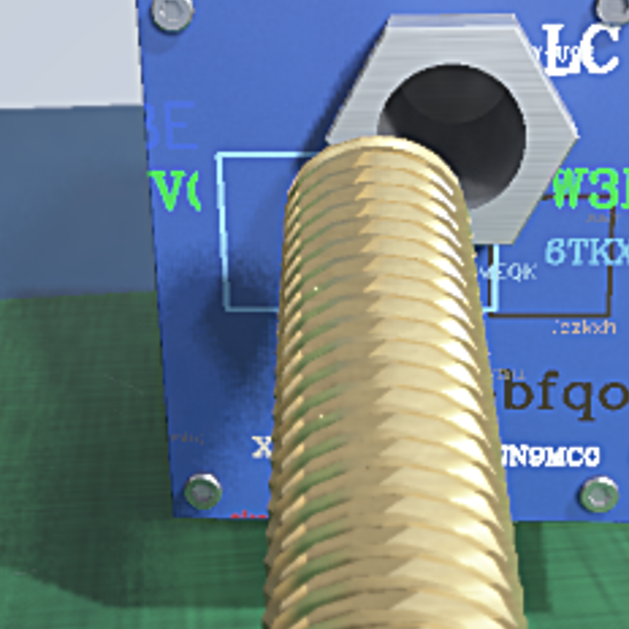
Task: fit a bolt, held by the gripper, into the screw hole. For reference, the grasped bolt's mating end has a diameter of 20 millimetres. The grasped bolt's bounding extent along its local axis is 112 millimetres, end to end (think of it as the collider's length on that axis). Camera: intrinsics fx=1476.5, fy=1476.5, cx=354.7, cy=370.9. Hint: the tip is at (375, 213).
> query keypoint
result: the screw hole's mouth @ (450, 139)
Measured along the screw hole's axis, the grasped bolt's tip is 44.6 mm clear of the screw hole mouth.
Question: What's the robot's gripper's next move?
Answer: Tilt the bolt's rear end 4.5 deg to the left and 17.3 deg toward the top of the picture, pivoting on its tip. Move the bolt 7.7 mm to the right and 0.8 mm toward the bottom of the picture. Then push it straight in.
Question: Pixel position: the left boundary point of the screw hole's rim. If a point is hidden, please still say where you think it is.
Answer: (376, 138)
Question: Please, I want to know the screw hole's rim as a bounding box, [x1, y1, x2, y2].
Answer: [376, 64, 525, 212]
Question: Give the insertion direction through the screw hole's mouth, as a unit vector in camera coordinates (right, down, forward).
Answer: [0.07, -0.35, 0.94]
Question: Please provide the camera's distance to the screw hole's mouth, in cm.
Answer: 20.2 cm
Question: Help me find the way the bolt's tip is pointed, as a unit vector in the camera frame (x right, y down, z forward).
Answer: [-0.01, -0.61, 0.79]
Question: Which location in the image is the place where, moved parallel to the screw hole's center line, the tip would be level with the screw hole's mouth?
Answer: (394, 132)
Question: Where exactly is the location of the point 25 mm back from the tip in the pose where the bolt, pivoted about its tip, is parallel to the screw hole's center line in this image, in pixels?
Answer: (359, 281)
